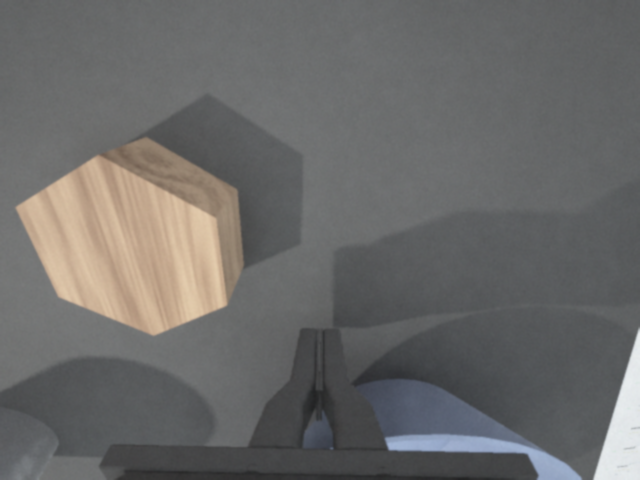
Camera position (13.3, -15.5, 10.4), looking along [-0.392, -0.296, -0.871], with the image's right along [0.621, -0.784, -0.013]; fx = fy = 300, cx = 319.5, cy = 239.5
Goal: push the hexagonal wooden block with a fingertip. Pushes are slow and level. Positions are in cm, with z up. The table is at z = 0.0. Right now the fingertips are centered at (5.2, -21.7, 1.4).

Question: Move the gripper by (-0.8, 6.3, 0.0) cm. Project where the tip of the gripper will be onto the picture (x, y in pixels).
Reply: (177, 281)

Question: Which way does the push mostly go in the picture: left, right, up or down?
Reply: left

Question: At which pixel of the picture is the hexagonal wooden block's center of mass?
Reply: (150, 241)

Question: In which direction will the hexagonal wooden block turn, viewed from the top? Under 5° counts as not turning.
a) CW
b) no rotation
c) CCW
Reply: a

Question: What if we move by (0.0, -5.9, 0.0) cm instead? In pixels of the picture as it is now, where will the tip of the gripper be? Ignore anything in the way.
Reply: (414, 397)

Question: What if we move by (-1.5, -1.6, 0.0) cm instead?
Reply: (327, 377)

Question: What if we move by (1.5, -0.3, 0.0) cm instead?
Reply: (348, 327)

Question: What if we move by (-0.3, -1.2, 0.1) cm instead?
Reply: (338, 361)

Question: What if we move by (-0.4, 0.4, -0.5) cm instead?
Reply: (307, 337)

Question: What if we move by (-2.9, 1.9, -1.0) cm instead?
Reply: (251, 343)
